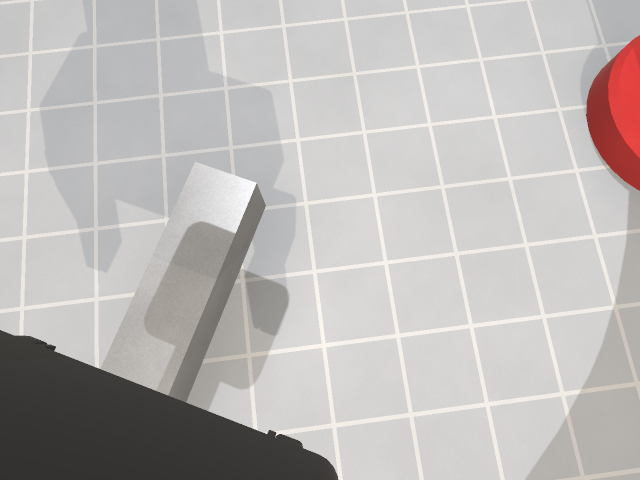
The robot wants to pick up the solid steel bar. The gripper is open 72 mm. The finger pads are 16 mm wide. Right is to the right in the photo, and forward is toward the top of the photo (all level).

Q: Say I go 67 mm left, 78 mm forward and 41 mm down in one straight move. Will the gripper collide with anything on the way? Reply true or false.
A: true
